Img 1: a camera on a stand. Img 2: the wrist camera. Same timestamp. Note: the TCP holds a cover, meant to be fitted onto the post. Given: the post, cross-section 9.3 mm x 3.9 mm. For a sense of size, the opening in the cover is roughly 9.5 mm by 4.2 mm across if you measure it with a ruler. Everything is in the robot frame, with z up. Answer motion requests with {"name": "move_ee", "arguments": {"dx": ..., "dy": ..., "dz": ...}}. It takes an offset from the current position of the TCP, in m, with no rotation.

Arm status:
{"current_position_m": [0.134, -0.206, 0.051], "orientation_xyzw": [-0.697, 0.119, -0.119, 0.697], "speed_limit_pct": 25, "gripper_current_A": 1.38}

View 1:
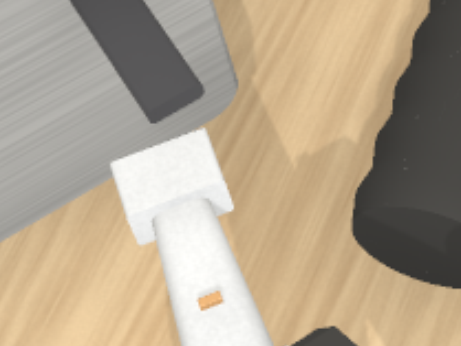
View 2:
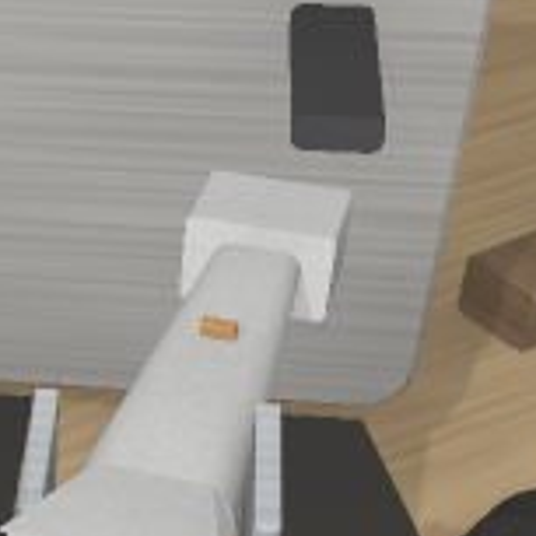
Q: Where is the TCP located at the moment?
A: [0.134, -0.206, 0.051]
